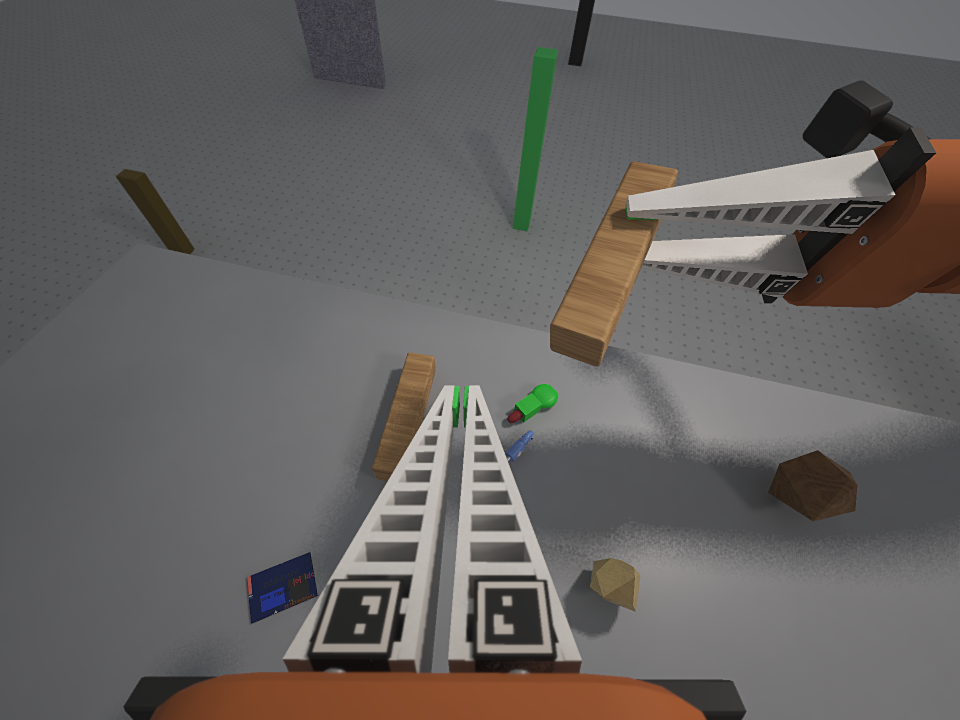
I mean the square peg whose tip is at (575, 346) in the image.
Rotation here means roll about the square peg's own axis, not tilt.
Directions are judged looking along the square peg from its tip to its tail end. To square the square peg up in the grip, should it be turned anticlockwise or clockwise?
Clockwise
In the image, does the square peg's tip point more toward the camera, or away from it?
Toward
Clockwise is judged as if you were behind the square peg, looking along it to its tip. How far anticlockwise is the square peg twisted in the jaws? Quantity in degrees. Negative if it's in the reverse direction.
-7
